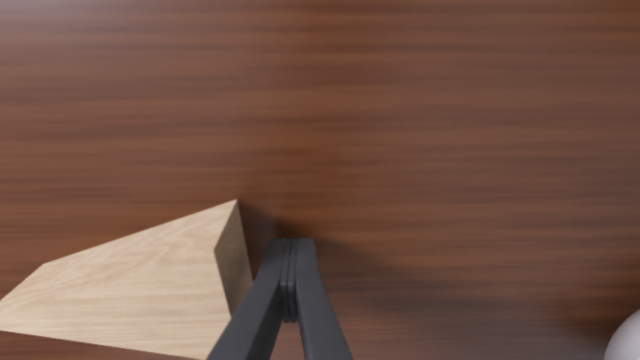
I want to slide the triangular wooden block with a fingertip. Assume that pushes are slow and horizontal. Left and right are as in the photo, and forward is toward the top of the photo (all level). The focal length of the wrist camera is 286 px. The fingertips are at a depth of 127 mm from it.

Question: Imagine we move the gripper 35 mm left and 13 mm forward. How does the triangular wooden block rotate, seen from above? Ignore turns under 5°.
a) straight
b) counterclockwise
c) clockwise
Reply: b
